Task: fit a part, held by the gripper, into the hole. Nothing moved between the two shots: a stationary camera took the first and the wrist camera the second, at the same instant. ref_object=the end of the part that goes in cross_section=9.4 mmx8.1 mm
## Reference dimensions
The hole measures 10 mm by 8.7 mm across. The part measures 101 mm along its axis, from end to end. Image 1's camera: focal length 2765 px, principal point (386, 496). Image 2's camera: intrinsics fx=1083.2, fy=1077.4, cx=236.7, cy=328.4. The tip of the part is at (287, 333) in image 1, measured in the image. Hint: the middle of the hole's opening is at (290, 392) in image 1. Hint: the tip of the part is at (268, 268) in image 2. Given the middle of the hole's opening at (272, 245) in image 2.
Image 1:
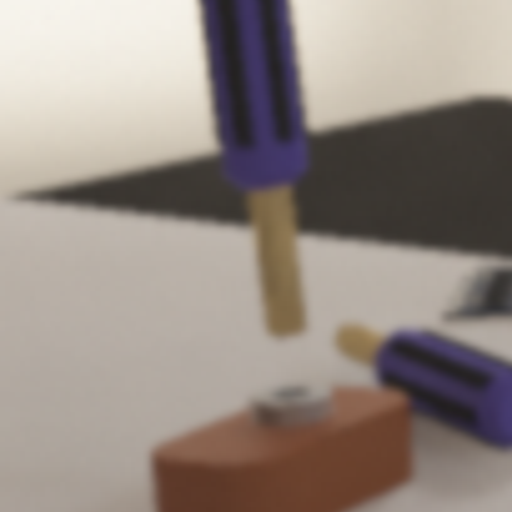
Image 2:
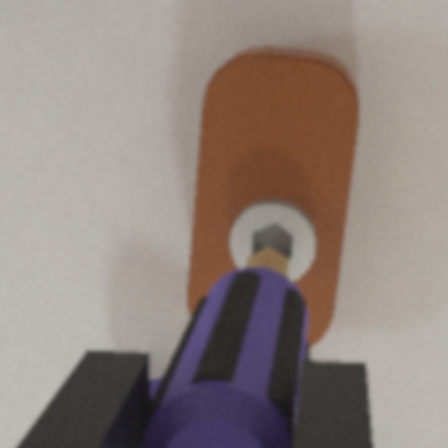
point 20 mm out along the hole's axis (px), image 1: (282, 304)
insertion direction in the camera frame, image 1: [0.08, 0.96, 0.28]
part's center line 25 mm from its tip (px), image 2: (259, 300)
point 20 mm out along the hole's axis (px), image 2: (265, 271)
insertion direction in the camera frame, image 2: [0.10, -0.33, 0.94]
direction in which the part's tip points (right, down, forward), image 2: [0.09, -0.28, 0.95]
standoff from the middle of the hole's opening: 13.2 mm
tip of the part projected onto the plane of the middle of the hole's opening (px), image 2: (272, 251)
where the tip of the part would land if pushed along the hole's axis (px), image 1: (292, 391)
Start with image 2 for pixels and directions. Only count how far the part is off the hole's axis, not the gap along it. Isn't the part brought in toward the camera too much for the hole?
No
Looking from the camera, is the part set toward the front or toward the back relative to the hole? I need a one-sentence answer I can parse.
It is set toward the back.
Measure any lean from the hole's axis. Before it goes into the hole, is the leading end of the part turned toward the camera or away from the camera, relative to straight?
away
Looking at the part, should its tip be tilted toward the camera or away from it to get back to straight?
toward
